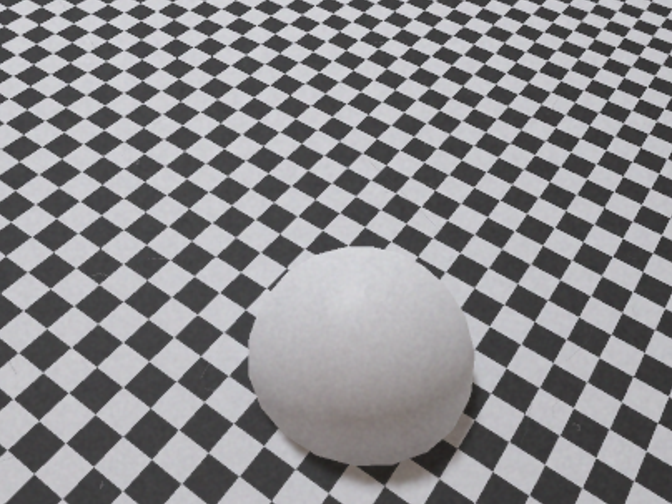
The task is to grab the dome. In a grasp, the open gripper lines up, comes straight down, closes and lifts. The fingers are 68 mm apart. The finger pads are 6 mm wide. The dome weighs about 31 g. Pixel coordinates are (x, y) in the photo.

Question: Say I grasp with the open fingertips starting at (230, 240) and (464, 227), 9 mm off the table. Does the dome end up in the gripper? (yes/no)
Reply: no
